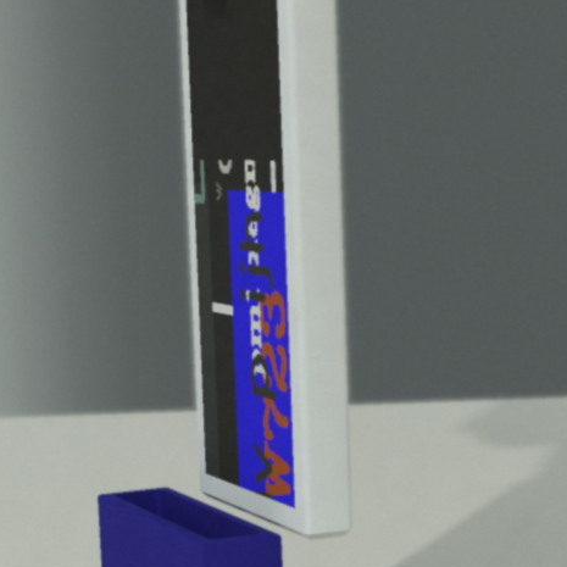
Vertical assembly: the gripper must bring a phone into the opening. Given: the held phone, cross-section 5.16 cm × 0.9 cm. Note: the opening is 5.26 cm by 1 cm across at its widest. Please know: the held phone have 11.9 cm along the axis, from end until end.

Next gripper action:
Shift the phone 16 mm to the left and 7 mm further from the camera. Then push it straight in.
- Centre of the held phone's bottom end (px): [272, 514]
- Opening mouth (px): [183, 512]
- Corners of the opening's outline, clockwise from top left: [112, 494], [160, 489], [263, 533], [210, 540]
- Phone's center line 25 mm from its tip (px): [267, 378]
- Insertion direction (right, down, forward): [0.04, 0.99, 0.15]
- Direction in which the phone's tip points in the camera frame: [0.04, 0.99, 0.15]
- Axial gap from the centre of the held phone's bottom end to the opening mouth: 0 mm
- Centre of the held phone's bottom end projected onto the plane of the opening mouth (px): [272, 515]
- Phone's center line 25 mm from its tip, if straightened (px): [266, 378]
